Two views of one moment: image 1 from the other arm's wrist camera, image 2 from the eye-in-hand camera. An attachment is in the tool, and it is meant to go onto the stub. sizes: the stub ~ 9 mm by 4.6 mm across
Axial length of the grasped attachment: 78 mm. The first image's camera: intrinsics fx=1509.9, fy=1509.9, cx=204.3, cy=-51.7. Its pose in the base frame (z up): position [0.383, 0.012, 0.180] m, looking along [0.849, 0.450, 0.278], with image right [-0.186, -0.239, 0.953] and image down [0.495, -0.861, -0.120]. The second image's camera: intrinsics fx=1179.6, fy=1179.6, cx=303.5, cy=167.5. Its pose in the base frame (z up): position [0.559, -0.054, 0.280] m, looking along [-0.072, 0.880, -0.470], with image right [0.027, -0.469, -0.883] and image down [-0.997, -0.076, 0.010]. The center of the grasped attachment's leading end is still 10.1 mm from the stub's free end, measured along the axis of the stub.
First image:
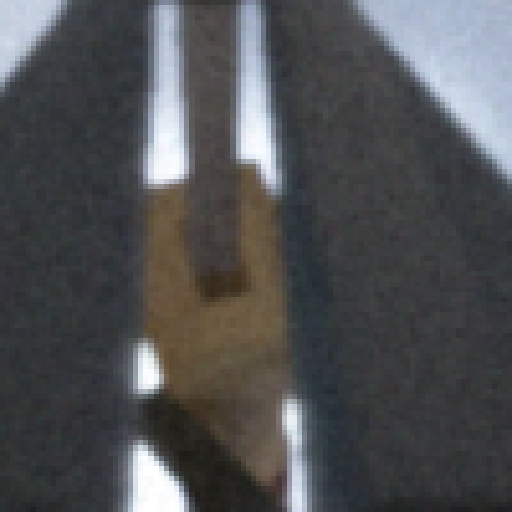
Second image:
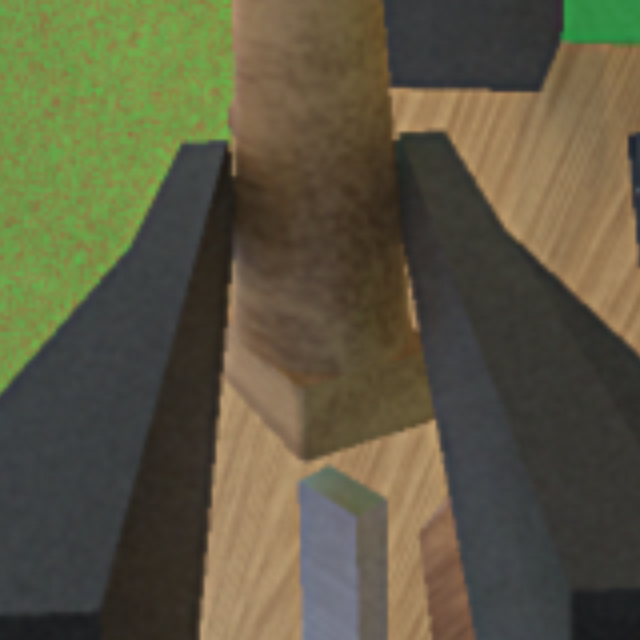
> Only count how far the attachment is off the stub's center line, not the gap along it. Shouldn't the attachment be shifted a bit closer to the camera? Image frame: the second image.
Yes
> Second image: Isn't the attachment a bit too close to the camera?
No
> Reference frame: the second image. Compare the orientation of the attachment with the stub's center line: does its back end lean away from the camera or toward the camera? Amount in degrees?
1 deg toward
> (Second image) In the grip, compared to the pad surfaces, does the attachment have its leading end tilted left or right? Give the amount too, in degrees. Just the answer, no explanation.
0 deg
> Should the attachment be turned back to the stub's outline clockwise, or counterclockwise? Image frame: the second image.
counterclockwise
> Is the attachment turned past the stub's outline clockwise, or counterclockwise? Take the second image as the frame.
clockwise
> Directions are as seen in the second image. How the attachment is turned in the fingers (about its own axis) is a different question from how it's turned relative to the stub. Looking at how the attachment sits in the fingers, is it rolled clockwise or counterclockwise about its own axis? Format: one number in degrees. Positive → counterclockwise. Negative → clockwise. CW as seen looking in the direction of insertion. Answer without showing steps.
26
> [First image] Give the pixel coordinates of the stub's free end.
(213, 228)
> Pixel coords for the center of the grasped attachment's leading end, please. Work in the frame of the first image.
(214, 255)
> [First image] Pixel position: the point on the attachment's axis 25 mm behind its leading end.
(224, 359)
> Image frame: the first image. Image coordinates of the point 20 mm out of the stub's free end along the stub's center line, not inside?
(215, 321)
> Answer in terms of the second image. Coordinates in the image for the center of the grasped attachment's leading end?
(325, 397)
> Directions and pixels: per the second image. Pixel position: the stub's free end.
(342, 489)
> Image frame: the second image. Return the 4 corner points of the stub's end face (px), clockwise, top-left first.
(298, 480), (329, 464), (387, 498), (356, 516)
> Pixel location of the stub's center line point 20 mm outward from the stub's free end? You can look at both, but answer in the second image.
(340, 319)
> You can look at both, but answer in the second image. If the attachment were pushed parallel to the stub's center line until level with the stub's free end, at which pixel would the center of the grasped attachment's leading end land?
(326, 480)
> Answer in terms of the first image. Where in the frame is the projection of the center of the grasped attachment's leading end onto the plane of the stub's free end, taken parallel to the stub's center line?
(213, 205)
